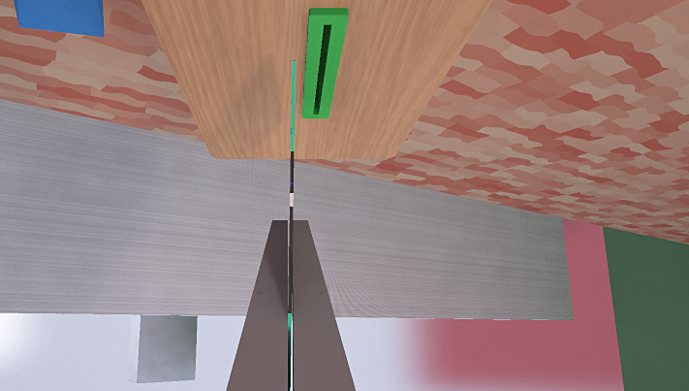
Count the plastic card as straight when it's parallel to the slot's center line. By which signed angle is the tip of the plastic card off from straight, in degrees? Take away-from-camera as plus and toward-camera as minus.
-5°
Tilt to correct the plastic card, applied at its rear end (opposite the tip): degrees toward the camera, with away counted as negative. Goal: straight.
5°
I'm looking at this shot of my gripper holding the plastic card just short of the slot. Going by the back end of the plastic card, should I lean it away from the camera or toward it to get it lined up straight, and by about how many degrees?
Toward the camera, 5°
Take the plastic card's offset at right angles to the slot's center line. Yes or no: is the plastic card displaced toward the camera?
No
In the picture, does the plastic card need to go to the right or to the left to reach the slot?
It needs to go to the right.
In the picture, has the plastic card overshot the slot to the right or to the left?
It has overshot to the left.
